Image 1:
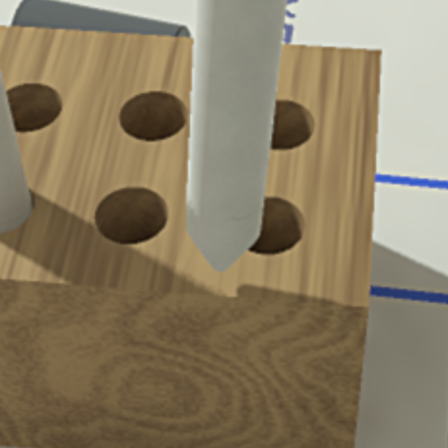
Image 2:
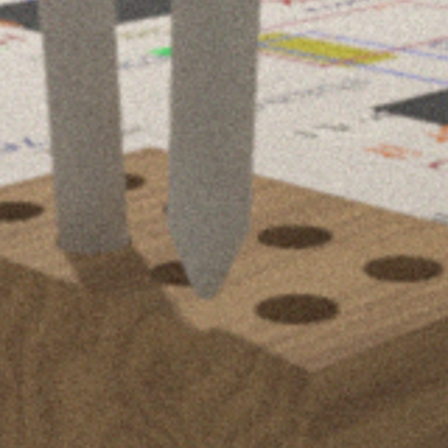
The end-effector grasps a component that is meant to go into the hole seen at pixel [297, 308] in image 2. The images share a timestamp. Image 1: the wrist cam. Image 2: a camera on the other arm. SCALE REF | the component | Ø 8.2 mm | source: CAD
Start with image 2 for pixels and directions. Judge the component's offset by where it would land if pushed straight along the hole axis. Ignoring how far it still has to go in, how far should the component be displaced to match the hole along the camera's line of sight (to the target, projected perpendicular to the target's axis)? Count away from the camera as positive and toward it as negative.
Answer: +2.3 mm

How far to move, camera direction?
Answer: 2.3 mm away from the camera.

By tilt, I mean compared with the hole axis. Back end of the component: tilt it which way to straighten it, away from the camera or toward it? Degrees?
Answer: Away from the camera, 2.5°

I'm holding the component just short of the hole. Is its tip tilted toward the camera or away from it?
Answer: Away from the camera.

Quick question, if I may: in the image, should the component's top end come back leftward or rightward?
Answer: It should come back 3.9° leftward.

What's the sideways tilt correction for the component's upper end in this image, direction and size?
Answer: Left, 3.9°

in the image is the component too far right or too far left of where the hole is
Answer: too far left
